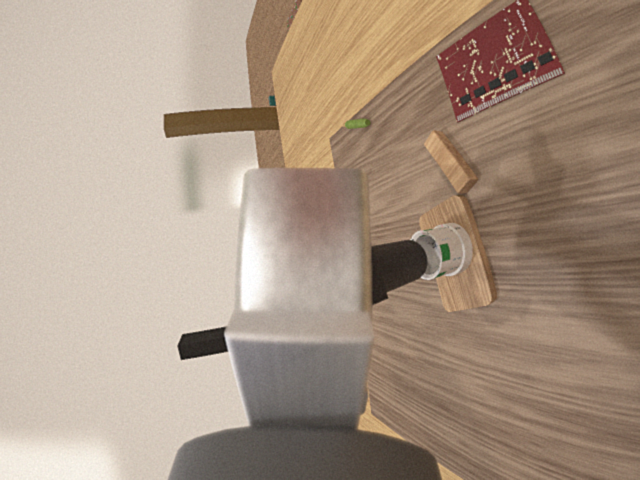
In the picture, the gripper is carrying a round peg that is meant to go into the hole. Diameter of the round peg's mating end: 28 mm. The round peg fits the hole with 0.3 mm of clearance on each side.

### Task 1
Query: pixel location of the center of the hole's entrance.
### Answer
(424, 255)
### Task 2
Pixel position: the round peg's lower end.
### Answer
(408, 260)
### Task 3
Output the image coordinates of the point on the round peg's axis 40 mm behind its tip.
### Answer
(374, 270)
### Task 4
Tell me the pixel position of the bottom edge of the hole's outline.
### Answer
(428, 275)
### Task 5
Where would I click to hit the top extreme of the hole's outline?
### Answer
(419, 235)
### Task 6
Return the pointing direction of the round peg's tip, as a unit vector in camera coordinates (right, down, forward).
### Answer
[0.72, -0.09, 0.69]
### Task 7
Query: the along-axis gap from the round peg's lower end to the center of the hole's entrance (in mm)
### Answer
16.1 mm
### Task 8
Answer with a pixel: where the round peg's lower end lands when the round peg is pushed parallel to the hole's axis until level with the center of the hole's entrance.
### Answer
(426, 256)
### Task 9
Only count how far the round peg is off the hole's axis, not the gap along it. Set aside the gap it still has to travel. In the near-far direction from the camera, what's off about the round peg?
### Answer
It's too near the camera.
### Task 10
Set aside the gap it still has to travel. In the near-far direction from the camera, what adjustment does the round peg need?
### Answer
Move it farther from the camera.
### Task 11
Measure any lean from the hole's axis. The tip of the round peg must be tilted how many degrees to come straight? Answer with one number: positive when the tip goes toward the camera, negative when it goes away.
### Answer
+21°
